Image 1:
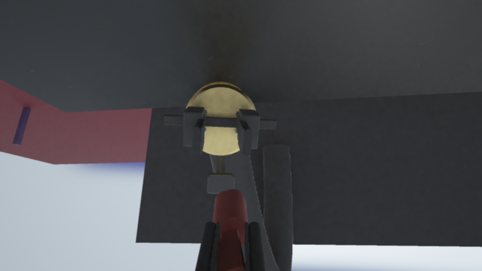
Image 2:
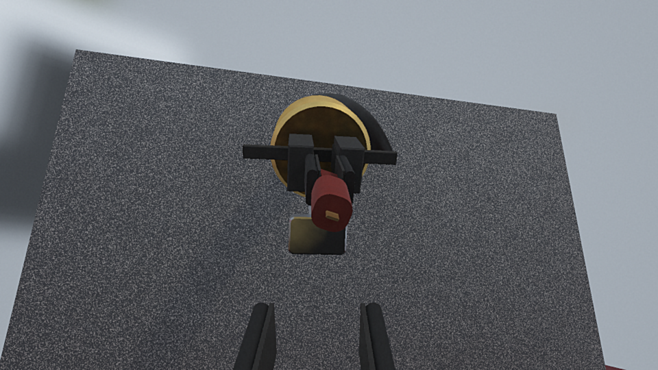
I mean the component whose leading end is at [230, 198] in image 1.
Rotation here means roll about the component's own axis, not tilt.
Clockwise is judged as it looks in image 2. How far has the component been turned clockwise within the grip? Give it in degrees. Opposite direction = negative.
16

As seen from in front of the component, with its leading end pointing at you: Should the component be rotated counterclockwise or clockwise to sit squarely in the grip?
counterclockwise

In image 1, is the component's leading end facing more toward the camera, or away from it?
away

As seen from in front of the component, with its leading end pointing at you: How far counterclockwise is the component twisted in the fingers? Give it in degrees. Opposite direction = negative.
-16
